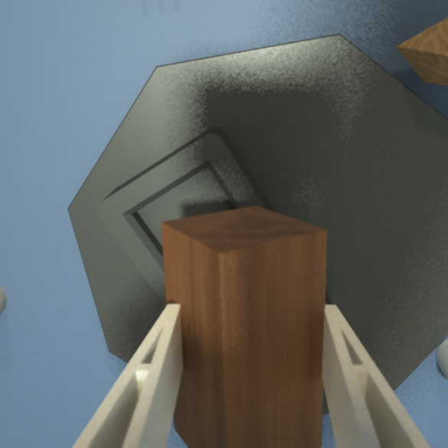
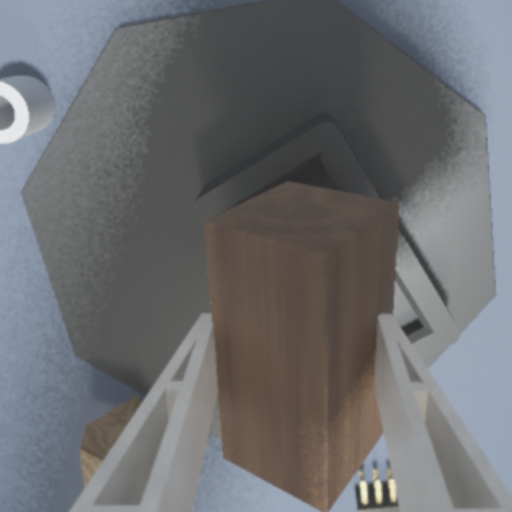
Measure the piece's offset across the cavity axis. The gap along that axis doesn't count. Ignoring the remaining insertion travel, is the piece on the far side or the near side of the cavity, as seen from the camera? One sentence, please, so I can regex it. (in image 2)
It is on the near side.
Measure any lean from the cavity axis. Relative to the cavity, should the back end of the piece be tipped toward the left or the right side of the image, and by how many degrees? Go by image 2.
Toward the right side, 33 degrees
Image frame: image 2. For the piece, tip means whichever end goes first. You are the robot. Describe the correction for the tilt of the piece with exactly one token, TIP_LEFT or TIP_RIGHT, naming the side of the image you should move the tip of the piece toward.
TIP_LEFT
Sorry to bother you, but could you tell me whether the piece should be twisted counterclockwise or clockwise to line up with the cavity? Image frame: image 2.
Counterclockwise
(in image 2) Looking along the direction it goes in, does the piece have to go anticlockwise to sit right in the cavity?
Yes
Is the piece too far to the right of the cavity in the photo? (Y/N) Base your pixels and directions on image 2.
Y
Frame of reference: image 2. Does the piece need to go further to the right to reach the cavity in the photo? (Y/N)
N
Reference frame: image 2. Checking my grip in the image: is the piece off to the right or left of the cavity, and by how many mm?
Right, 1 mm
